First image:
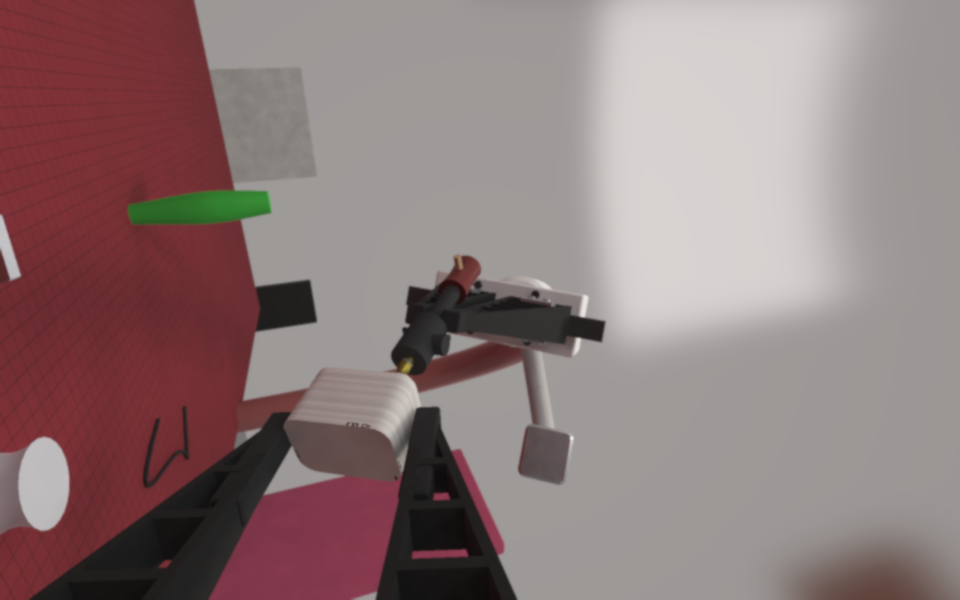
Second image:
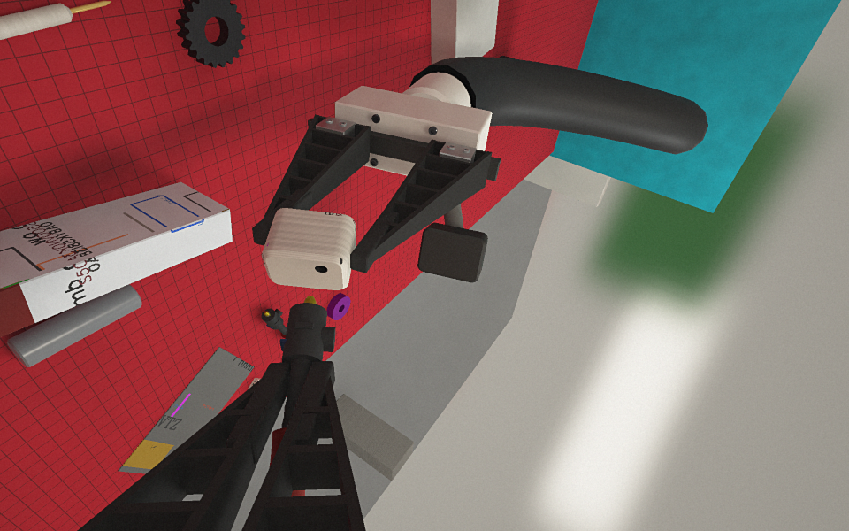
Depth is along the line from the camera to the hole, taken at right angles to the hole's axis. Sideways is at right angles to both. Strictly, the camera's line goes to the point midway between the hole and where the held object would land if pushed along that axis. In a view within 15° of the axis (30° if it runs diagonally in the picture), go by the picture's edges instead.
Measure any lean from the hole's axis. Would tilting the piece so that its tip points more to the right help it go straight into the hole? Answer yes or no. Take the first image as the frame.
yes
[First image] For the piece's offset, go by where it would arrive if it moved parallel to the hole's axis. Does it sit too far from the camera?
No.
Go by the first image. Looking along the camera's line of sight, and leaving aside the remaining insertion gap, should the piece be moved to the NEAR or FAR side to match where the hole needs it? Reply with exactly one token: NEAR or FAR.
FAR
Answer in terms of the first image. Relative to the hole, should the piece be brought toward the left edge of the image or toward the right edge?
It should be brought toward the right edge.
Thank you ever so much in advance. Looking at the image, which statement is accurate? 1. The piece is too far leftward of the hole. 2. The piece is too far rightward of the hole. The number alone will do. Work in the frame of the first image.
1
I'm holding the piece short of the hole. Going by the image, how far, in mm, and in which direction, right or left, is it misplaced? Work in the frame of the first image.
2.8 mm, left
